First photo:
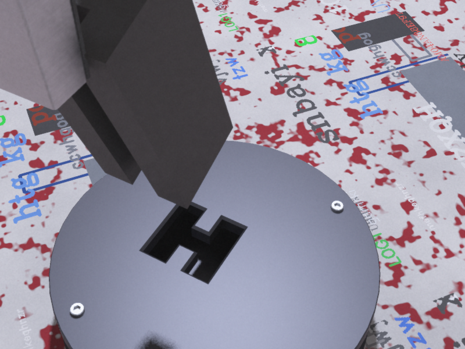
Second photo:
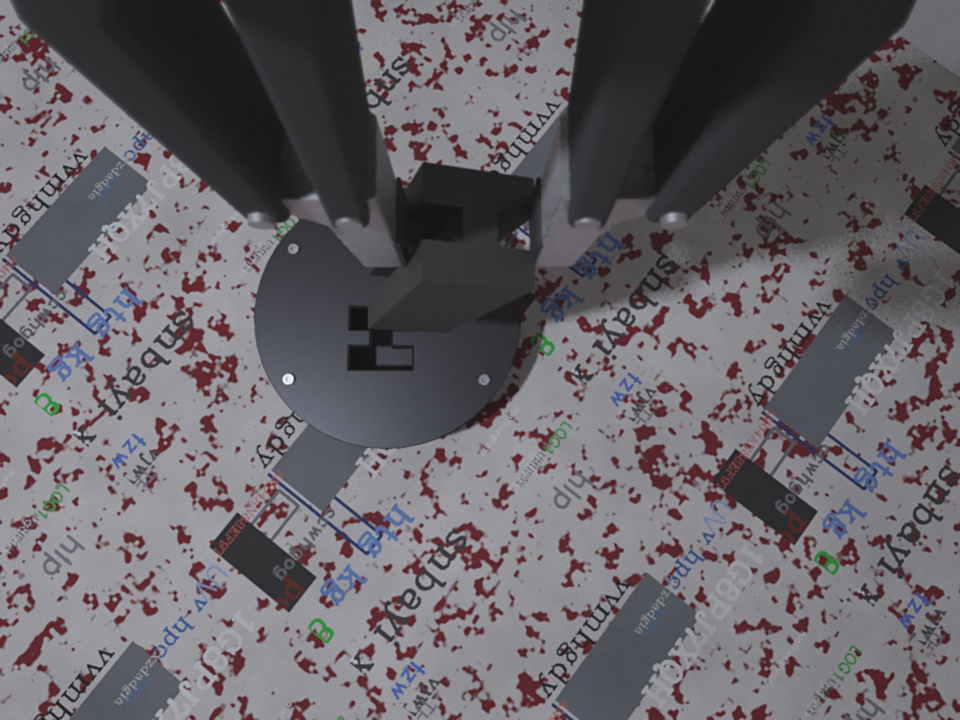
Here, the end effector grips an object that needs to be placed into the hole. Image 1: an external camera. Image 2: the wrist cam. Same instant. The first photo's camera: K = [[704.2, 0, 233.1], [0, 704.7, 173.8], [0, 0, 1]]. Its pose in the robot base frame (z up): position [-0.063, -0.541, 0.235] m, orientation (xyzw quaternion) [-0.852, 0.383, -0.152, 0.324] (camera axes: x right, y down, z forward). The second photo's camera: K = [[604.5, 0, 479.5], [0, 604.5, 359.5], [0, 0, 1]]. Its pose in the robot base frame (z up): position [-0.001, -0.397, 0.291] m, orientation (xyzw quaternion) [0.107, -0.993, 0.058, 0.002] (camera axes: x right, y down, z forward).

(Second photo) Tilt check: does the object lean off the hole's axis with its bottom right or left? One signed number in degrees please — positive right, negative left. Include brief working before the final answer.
Bottom at (408, 291)
50 mm back along its center line: (454, 250)
If it were straight, that would be at (389, 245)
The difference has a component of 64.6 px right
At about 3.94 px/mm, that's 64.6 / 3.94 = 16.4 mm
Its top leans asin(16.4 / 50) = 19° that way, so its bottom points left
So: -19
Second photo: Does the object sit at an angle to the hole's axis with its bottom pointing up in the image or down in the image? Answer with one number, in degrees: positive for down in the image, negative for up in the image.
0
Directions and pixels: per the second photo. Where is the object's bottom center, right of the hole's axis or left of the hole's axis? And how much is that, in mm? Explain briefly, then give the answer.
Bottom at (408, 291), hole at (380, 337)
Gap along the axis ≈ 67.0 mm
Pushed straight in, it lands at (424, 325)
Its miss has a component of 42.9 px right
Scale that way ≈ 2.26 px/mm
Offset = 42.9 / 2.26 = 19.0 mm
So: right, 19.0 mm
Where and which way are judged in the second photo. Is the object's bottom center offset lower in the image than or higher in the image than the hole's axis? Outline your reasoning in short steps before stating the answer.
Bottom at (408, 291), hole at (380, 337)
Gap along the axis ≈ 67.0 mm
Pushed straight in, it lands at (424, 325)
Its miss has a component of 12.6 px up in the image
Scale that way ≈ 2.23 px/mm
Offset = 12.6 / 2.23 = 5.7 mm
So: higher
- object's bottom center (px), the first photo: (169, 150)
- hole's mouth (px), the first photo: (194, 238)
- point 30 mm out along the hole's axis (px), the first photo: (191, 185)
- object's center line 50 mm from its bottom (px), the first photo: (114, 45)
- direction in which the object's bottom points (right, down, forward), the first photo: [0.15, 0.42, 0.89]
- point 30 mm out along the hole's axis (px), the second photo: (369, 326)
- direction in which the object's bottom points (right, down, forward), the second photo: [-0.34, 0.10, 0.93]
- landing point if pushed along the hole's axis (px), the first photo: (180, 282)
